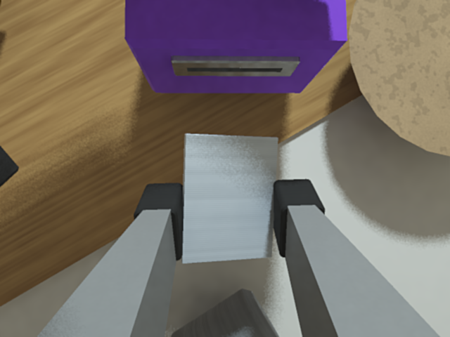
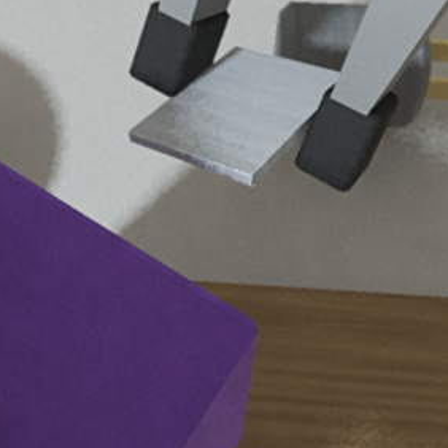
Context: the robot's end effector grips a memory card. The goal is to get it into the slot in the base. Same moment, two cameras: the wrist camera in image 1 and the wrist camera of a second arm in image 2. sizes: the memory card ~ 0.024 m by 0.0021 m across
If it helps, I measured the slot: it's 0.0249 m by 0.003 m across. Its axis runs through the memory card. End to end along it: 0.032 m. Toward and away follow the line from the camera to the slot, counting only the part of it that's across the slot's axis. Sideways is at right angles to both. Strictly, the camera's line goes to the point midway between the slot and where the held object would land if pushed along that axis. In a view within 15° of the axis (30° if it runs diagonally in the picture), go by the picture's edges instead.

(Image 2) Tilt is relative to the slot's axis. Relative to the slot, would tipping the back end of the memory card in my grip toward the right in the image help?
No
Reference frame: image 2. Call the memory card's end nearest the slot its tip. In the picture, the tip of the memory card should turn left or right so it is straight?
right
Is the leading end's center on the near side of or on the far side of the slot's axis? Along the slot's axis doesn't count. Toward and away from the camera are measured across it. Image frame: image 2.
Near side
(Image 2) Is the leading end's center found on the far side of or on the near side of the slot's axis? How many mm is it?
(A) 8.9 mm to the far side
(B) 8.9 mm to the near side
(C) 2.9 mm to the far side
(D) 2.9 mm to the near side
D
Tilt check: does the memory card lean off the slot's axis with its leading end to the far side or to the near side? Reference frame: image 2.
Near side
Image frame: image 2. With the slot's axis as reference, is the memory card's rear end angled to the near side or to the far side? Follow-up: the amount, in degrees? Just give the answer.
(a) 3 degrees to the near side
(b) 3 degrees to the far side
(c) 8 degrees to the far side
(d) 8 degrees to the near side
c
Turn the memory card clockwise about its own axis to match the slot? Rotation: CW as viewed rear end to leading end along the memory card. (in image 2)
No
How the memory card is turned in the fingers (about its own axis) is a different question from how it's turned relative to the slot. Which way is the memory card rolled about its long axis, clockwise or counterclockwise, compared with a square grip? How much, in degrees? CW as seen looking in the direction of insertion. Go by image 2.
Clockwise, 17 degrees
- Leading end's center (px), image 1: (232, 135)
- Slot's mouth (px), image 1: (234, 69)
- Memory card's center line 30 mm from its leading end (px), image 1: (227, 251)
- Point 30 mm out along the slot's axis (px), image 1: (236, 184)
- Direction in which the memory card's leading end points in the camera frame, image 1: [0.04, -0.99, -0.09]
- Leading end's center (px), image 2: (186, 158)
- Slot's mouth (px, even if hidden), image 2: (111, 249)
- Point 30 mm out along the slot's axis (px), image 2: (223, 117)
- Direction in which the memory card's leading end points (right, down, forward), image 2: [-0.57, 0.46, -0.68]
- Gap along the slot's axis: 17.9 mm
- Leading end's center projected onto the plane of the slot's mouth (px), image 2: (114, 243)
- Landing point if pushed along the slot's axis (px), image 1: (231, 66)
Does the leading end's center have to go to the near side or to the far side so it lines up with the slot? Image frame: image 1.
Far side
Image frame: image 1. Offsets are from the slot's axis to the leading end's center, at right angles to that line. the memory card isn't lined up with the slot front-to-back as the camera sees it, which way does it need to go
back, away from the camera
